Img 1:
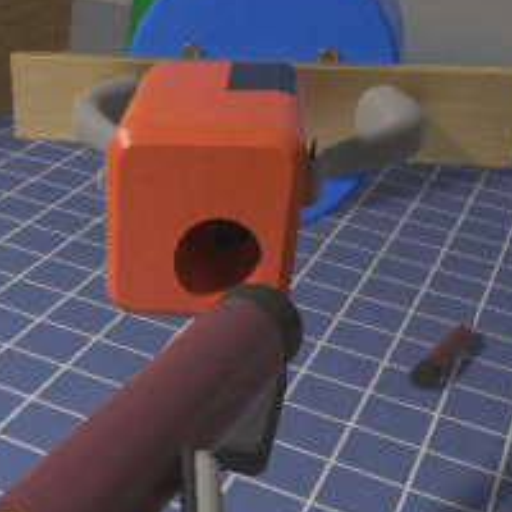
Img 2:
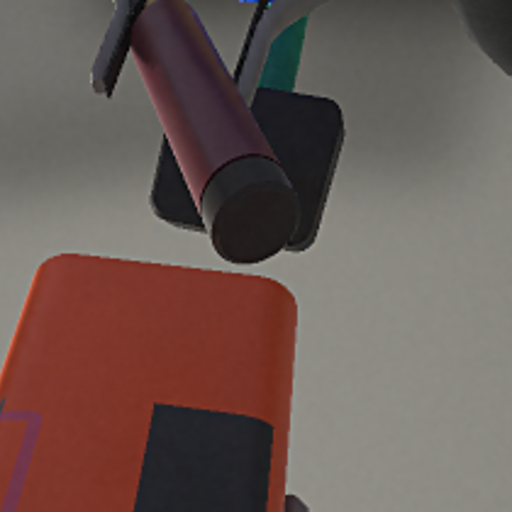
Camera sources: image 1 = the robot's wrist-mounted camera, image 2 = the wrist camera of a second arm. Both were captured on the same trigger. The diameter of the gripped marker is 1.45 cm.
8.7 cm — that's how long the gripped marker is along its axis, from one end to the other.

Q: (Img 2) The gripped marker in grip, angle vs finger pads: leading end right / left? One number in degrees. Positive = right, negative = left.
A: 29

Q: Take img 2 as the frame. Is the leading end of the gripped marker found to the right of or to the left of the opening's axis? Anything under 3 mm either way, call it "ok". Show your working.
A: Leading end at [257, 228], opening at [188, 334]
Gap along the axis ≈ 29.1 mm
Pushed straight in, it lands at [242, 354]
Its miss has a component of 56.9 px right
Scale that way ≈ 7.3 px/mm
Offset = 56.9 / 7.3 = 7.8 mm
Final answer: right

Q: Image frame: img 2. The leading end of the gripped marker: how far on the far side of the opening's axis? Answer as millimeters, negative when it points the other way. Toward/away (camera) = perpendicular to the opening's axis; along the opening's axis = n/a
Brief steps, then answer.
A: Img 2: leading end at [257, 228], opening at [188, 334]
Img 1: leading end at [259, 326], opening at [217, 261]
Let g be the gap along the axis, d the offset away from img 2's camera, and s the offset to the right in img 2
s ≈ 7.8 mm
In img 2 it looks 17.5 mm out along the axis: 0.65 g - 0.76 d + 0.04 s = 17.5
In img 1 it looks 8.8 mm out along the axis: 0.38 g - 0.92 d - 0.04 s = 8.8
Solving: g = 28.7 mm, d = 2.0 mm
Final answer: 2.0

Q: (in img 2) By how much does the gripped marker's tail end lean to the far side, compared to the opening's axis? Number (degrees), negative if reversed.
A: 1

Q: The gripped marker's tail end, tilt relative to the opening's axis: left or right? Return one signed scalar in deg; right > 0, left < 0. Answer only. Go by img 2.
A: -20

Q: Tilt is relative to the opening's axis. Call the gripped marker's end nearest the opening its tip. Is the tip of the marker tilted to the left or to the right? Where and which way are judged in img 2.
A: The tip is tilted to the right.
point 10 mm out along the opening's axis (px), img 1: [214, 284]
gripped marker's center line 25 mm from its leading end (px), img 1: [190, 397]
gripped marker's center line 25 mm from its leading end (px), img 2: [217, 144]
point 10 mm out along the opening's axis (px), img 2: [196, 288]
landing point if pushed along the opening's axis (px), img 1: [262, 252]
